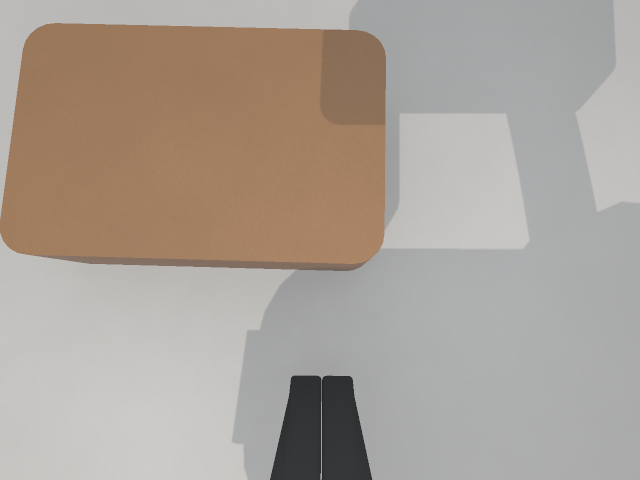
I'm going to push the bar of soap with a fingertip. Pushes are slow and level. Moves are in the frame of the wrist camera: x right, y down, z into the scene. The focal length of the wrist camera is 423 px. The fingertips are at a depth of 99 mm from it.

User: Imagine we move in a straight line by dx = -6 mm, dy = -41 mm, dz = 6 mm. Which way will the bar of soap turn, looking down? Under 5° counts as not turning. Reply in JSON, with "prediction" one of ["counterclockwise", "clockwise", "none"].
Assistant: {"prediction": "counterclockwise"}
